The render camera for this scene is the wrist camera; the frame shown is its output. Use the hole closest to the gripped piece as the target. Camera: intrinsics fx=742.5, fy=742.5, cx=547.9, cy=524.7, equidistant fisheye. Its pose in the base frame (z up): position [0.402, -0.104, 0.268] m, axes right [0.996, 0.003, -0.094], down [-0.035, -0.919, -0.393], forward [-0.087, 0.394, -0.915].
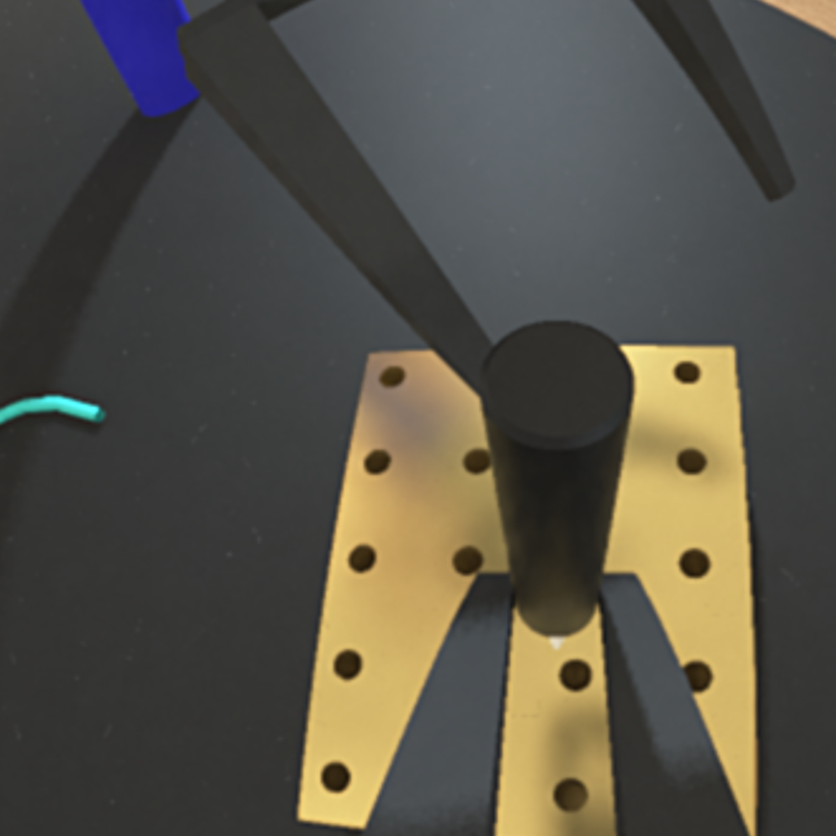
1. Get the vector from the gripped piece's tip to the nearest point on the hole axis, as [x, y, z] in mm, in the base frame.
[2.2, 1.4, 0.0]

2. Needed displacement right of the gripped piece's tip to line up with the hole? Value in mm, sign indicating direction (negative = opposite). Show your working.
Leading end at (556, 645), hole at (575, 675)
Gap along the axis ≈ 44.4 mm
Pushed straight in, it lands at (568, 679)
Its miss has a component of 7.2 px left
Scale that way ≈ 3.26 px/mm
Offset = 7.2 / 3.26 = 2.2 mm
Answer: 2.2

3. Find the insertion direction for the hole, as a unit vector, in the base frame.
[0.00, 0.00, -1.00]

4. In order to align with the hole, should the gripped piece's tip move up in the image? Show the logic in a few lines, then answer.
Leading end at (556, 645), hole at (575, 675)
Gap along the axis ≈ 44.4 mm
Pushed straight in, it lands at (568, 679)
Its miss has a component of 4.4 px down in the image
Scale that way ≈ 3.18 px/mm
Offset = 4.4 / 3.18 = 1.4 mm
Answer: yes

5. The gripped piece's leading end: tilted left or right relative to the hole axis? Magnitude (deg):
5° left

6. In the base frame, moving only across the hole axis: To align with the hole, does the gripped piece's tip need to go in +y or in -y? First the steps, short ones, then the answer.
Move right ≈ 2.2 mm, along [1.00, 0.00, 0.00]
Move down in the image ≈ -1.4 mm, along [0.00, -1.00, 0.00]
y: 2.2 × 0.0 + -1.4 × -1.0 = 1.4 mm
Answer: +y
